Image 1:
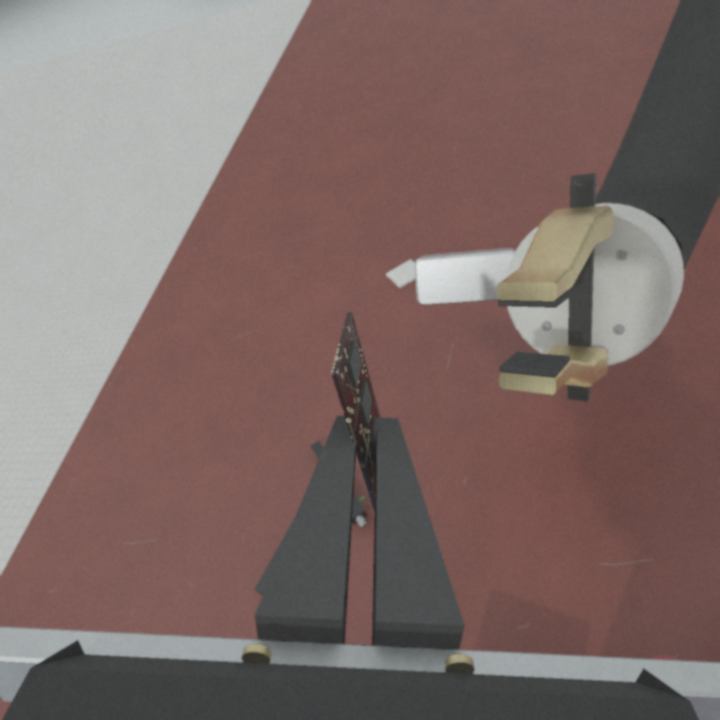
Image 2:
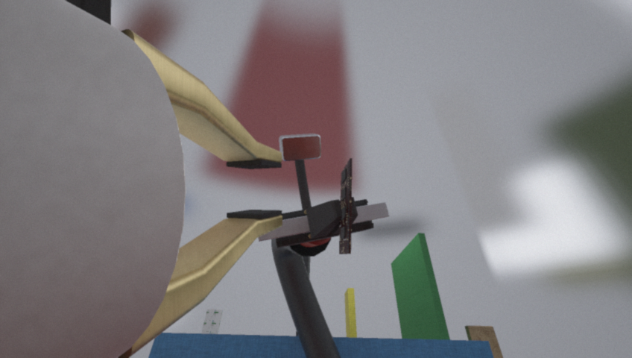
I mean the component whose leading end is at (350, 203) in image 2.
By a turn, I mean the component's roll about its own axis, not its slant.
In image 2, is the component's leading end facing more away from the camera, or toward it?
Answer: toward

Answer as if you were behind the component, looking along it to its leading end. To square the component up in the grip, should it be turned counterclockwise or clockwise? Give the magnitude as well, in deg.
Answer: clockwise, 14°

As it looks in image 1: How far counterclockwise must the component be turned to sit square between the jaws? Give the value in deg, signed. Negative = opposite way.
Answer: -14

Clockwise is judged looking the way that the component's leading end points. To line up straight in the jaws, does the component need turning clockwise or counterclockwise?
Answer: clockwise

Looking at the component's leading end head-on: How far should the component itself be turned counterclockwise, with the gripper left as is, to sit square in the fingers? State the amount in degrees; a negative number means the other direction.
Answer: 14
